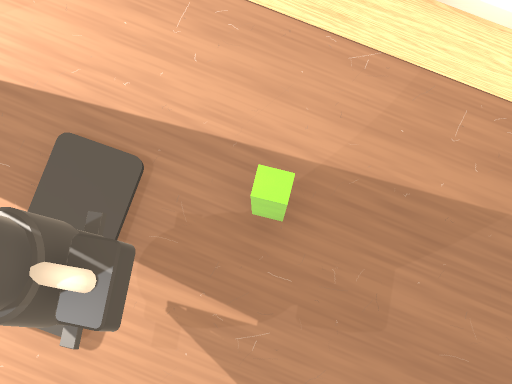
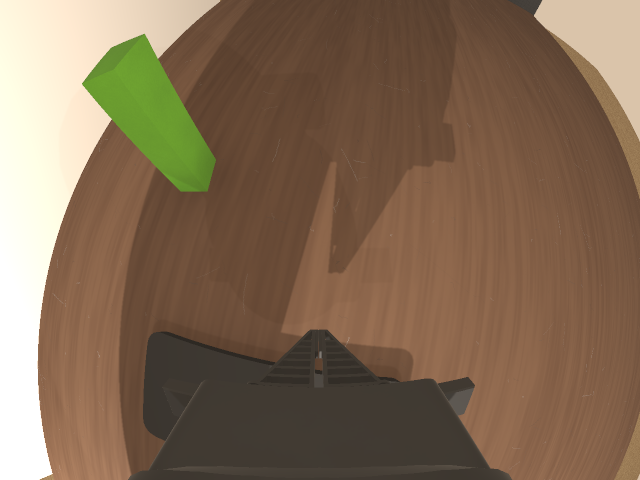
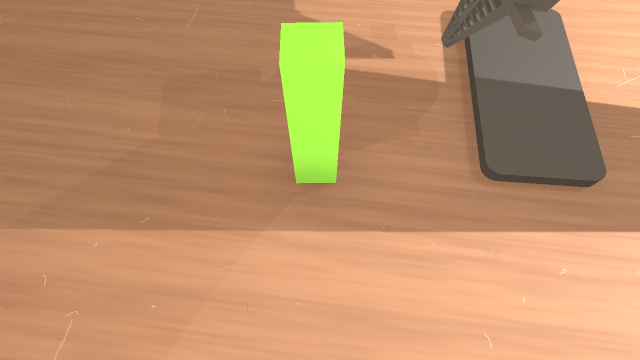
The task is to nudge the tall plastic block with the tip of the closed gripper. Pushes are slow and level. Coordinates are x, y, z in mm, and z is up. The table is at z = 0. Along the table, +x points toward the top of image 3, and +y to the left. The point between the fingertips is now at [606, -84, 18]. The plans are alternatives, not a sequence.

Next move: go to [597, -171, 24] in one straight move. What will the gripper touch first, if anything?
Nothing

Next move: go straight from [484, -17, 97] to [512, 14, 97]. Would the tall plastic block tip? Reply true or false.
true

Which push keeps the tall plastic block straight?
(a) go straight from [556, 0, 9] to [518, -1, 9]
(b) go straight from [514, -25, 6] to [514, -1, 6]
(b)
